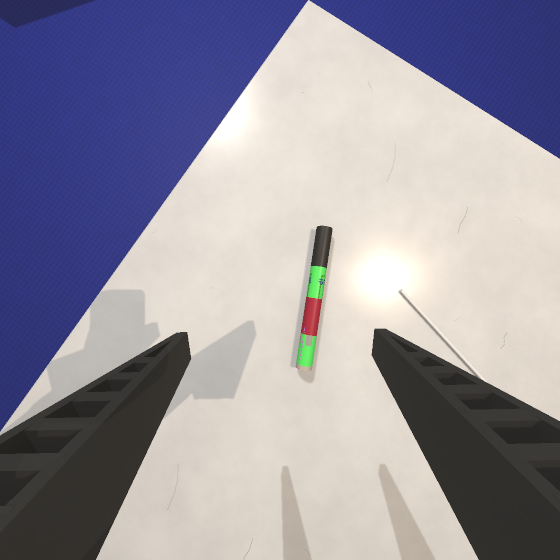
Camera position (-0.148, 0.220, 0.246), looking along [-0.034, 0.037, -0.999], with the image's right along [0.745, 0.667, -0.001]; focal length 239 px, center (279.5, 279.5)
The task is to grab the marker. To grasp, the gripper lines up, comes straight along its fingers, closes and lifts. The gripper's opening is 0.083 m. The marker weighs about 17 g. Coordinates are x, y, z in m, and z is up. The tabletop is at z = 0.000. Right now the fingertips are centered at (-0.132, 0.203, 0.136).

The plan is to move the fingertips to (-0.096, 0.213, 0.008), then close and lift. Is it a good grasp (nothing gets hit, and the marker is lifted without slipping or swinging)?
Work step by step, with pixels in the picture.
Open fingertips: (273, 333) and (357, 332)
Their height above the table: 0.008 m
Way in: clear.
The fingers overlap it by 0.011 m from their tips.
Width at the pads: 0.016 m
Once gripped, the pads press on it about 5° from head-on.
Weight: about 17 g
Center of mass: (314, 296)
The pads can hold that.
Answer: Yes.
